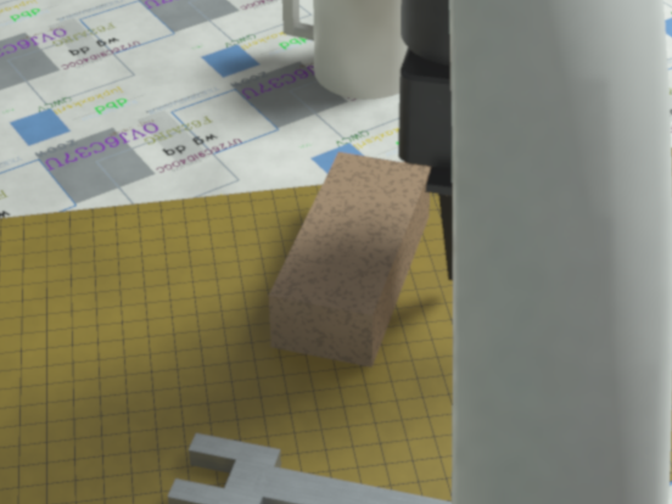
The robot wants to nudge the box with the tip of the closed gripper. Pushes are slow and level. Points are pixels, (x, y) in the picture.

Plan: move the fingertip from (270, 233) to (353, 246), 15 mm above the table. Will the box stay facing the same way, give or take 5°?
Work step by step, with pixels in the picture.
In the picture, it goes mostly right.
The center of mass is at (354, 253). Projected to the push's height, it's at (354, 261).
The push's line passes above the center of mass.
Pushing right, above the center of mass, turns it clockwise.
Answer: No.
